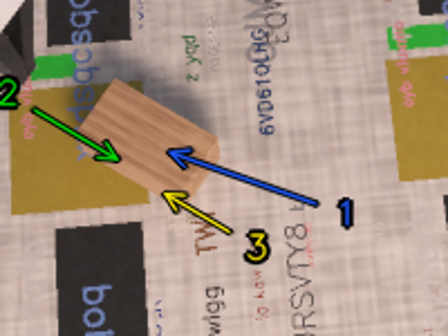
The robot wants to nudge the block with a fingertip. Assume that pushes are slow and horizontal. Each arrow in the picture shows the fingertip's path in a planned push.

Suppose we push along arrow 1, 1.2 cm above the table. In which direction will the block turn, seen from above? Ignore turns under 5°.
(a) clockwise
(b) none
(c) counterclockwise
b
